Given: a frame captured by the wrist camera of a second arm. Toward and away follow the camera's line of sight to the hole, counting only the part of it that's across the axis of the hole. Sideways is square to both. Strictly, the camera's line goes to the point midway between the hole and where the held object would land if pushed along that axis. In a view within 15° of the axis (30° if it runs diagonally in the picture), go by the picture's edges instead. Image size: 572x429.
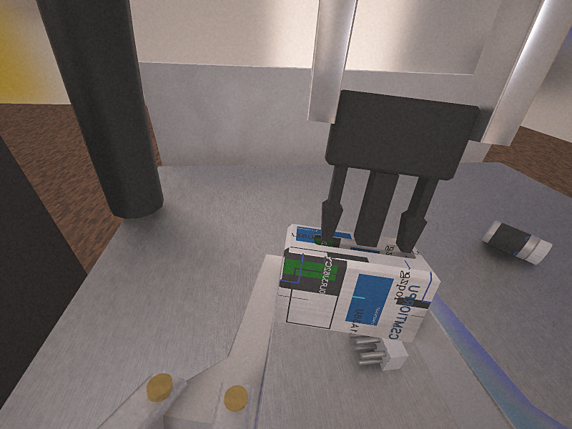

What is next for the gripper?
It's lined up and straight, so push it straight in.
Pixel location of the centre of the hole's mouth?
[363, 245]
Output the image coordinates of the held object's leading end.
[364, 242]
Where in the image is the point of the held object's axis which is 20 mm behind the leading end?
[378, 191]
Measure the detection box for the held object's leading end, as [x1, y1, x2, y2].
[320, 231, 411, 253]
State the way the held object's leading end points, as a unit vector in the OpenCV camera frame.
[-0.11, 0.91, 0.40]
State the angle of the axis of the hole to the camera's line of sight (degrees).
62
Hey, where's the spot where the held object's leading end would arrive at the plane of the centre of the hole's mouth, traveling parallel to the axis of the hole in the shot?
[363, 245]
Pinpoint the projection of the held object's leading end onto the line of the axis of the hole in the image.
[364, 242]
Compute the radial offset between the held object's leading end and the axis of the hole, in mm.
0.0
